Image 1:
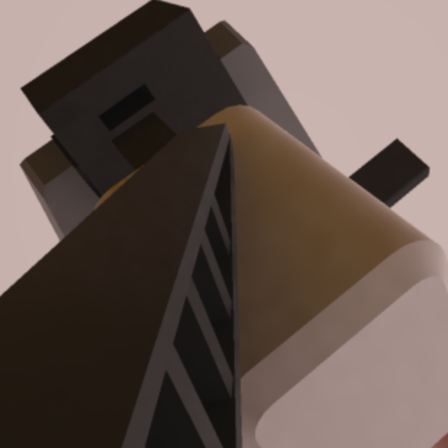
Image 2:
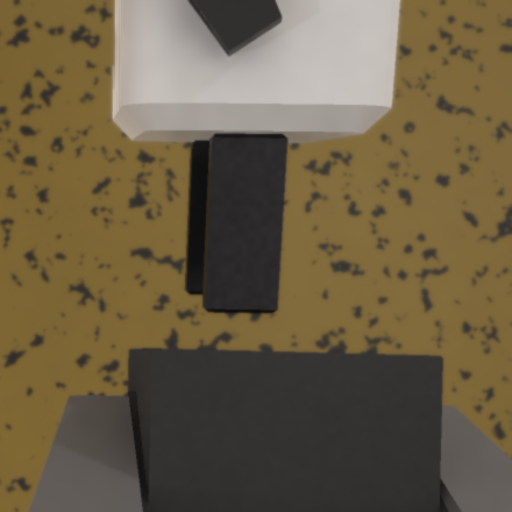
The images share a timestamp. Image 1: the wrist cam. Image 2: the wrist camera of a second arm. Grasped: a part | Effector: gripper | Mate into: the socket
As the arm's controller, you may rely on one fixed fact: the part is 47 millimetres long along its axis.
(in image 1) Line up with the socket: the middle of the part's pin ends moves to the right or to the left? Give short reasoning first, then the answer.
Tip at (157, 164), socket at (153, 144)
Gap along the axis ≈ 4.5 mm
Pushed straight in, it lands at (147, 154)
Its miss has a component of 6.4 px to the left
Scale that way ≈ 7.17 px/mm
Offset = 6.4 / 7.17 = 0.9 mm
Final answer: right
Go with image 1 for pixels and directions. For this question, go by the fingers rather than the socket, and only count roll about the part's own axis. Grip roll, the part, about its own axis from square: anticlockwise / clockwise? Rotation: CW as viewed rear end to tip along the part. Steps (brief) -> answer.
Across its tip, its midline runs from (137, 178) to (176, 150)
Square in the fingers, that would run from (135, 175) to (178, 153)
So it's rolled about 10° anticlockwise
Final answer: anticlockwise
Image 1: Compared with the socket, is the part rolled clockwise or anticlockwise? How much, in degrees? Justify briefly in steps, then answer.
Across its tip, its midline runs from (137, 178) to (176, 150)
Matched to the socket, that would run from (137, 178) to (176, 149)
So it's rolled about 1° clockwise
Final answer: 1° clockwise
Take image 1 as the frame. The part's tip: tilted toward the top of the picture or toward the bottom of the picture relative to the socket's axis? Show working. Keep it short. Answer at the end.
Tip at (157, 164)
30 mm back along its center line: (273, 292)
If it were straight, that would be at (252, 254)
The difference has a component of 45.1 px toward the bottom of the picture
At about 9.22 px/mm, that's 45.1 / 9.22 = 4.9 mm
Its rear end leans asin(4.9 / 30) = 9° that way, so its tip points toward the top of the picture
Final answer: up
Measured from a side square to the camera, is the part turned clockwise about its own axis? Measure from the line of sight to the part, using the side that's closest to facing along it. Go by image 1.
yes
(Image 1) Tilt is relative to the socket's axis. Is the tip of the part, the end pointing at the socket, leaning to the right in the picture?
No
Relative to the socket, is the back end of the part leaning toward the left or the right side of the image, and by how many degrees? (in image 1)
Toward the right side, 5 degrees
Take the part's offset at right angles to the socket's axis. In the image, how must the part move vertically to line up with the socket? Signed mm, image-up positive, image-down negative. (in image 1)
+1.4 mm
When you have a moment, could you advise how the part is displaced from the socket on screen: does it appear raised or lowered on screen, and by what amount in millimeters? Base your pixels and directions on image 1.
Lowered, 1.4 mm
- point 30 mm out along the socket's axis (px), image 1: (242, 222)
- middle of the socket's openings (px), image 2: (240, 350)
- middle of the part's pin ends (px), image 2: (227, 303)
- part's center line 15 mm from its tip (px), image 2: (235, 139)
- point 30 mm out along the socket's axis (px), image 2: (248, 35)
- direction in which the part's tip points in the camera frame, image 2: [-0.01, 0.98, 0.18]
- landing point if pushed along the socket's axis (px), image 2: (225, 350)
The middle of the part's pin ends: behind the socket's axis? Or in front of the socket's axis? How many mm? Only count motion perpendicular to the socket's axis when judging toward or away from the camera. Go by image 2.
1.1 mm in front
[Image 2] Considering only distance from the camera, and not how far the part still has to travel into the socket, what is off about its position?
It is too close to the camera
